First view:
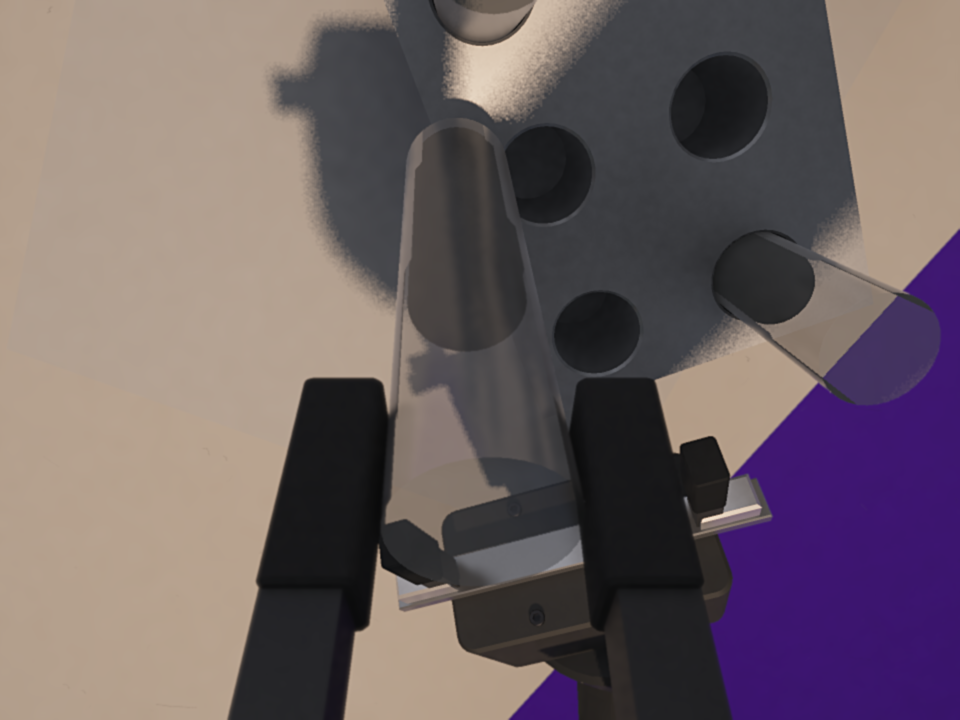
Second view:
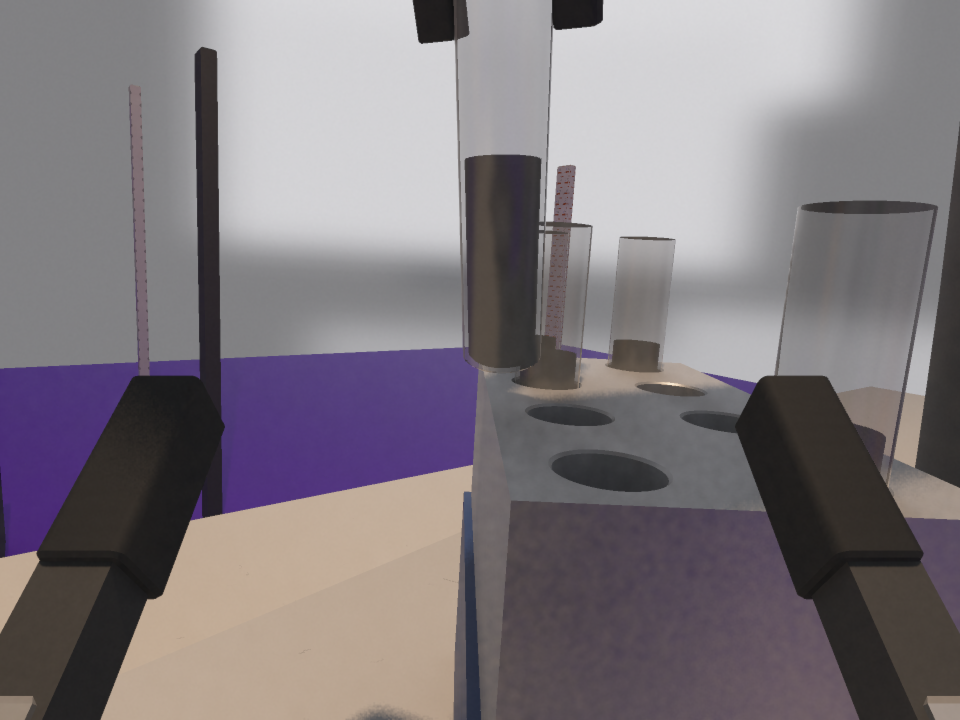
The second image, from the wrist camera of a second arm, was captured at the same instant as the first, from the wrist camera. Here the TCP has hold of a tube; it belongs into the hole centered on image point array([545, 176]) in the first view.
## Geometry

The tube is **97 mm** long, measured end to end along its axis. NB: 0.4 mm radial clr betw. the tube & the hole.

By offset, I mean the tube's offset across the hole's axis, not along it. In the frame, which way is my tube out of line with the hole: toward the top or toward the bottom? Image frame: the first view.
top

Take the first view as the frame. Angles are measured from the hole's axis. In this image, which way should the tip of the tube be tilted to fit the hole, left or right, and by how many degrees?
Right, 2 degrees

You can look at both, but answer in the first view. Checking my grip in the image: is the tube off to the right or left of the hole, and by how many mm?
Left, 21 mm

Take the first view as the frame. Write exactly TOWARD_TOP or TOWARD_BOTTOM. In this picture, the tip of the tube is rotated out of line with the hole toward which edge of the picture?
TOWARD_TOP
